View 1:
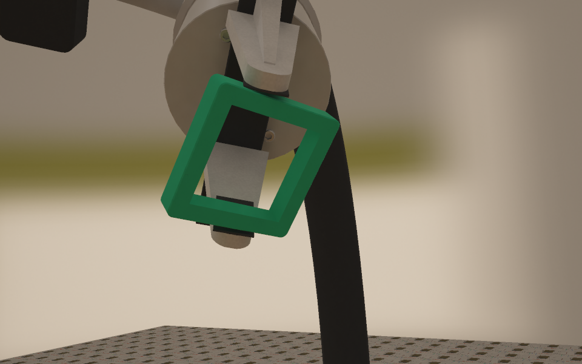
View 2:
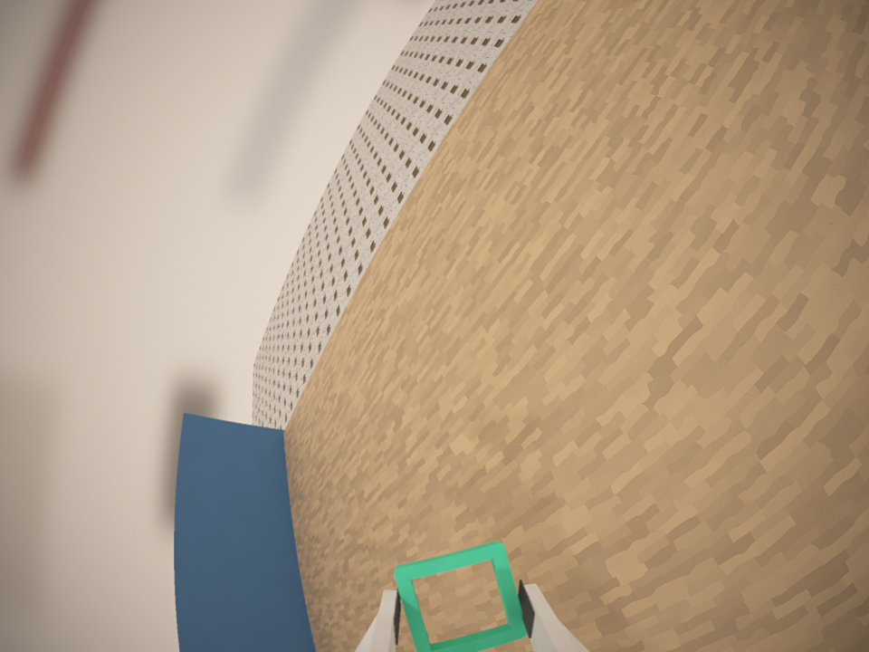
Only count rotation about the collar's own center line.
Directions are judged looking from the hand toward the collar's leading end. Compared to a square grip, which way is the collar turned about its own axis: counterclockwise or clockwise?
counterclockwise
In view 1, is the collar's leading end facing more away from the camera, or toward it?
toward
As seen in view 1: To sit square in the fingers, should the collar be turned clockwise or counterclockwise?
counterclockwise
